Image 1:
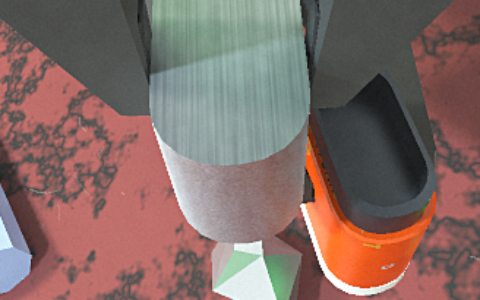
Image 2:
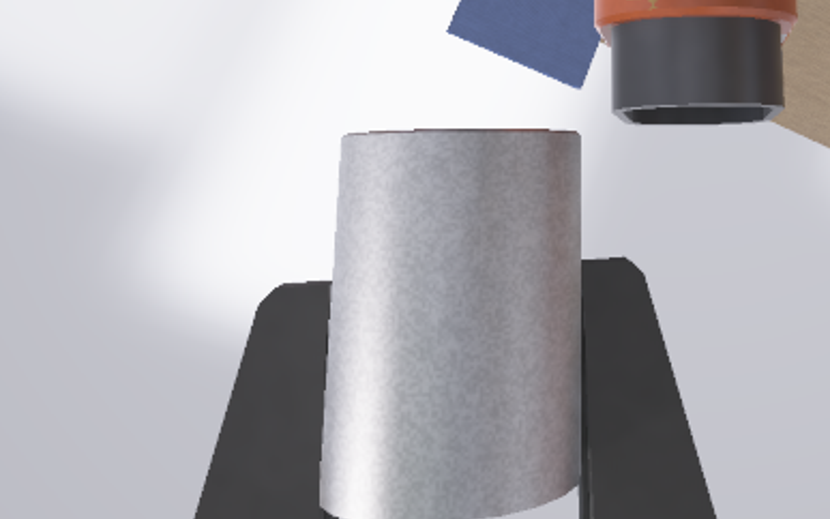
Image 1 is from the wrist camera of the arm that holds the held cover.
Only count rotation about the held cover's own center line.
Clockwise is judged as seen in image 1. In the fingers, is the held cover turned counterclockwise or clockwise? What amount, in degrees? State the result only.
0°
